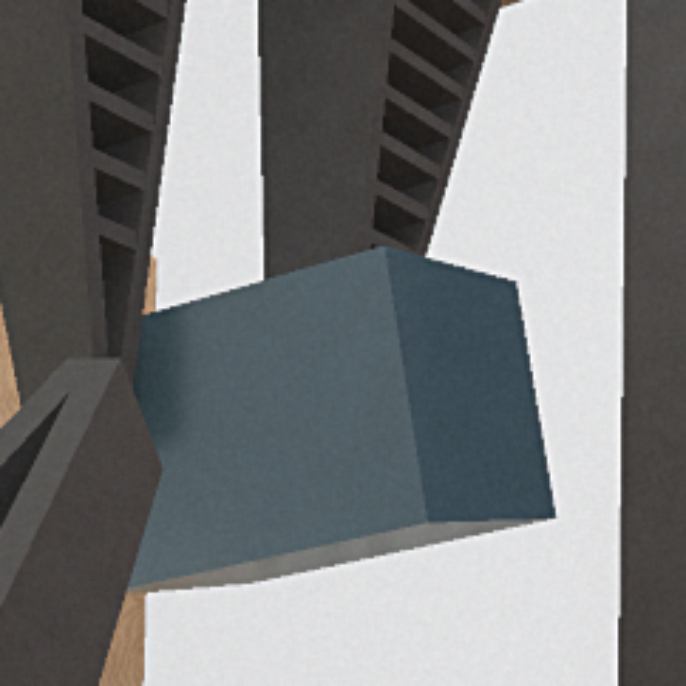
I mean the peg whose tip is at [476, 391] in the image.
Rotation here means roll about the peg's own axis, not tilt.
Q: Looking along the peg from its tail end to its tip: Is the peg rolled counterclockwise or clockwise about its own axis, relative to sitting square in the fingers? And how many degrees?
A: clockwise, 12.9°
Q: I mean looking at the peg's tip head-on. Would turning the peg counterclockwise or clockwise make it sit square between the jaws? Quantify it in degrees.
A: clockwise, 12.9°
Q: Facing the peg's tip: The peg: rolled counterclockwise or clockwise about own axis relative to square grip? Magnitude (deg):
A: counterclockwise, 12.9°
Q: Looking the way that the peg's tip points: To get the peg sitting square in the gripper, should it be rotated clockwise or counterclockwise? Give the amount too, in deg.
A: counterclockwise, 12.9°
